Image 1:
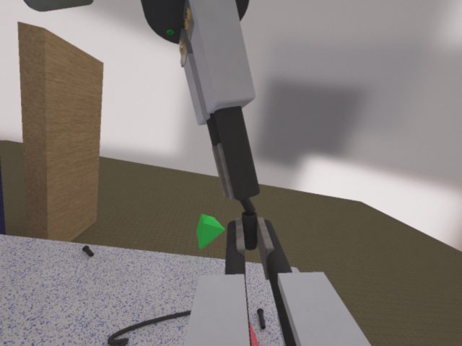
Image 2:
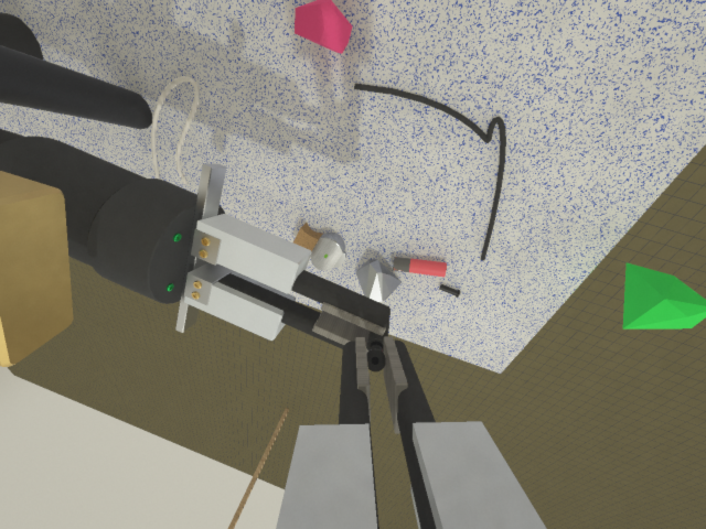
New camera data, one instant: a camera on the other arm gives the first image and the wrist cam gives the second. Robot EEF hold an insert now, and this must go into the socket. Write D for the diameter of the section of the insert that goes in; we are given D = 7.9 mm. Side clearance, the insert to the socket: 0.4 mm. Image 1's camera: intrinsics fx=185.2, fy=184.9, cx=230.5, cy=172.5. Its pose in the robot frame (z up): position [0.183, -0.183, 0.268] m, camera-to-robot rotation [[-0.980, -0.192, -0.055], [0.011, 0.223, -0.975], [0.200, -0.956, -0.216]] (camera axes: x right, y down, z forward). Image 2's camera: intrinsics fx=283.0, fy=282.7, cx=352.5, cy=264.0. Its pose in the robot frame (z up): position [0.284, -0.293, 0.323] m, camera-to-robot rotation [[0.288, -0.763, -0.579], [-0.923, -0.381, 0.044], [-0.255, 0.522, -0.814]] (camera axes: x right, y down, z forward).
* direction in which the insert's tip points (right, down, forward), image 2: [0.10, 0.12, 0.99]
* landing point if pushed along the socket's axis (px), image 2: [376, 349]
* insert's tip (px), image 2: [376, 351]
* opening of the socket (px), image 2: [376, 347]
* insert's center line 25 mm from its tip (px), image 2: [375, 360]
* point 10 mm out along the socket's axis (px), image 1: [249, 201]
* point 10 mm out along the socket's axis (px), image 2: [374, 358]
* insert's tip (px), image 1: [250, 210]
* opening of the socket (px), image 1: [249, 213]

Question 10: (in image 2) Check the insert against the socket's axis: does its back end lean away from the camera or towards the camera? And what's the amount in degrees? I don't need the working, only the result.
towards, 26.6°

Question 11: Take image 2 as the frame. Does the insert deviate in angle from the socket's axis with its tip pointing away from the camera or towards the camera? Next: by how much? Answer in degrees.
away, 26.6°

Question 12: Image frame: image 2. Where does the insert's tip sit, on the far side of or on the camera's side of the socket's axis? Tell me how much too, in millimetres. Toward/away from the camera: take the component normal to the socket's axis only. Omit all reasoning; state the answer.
far side, 1.4 mm
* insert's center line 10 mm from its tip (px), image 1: [245, 200]
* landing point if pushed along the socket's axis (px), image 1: [250, 213]
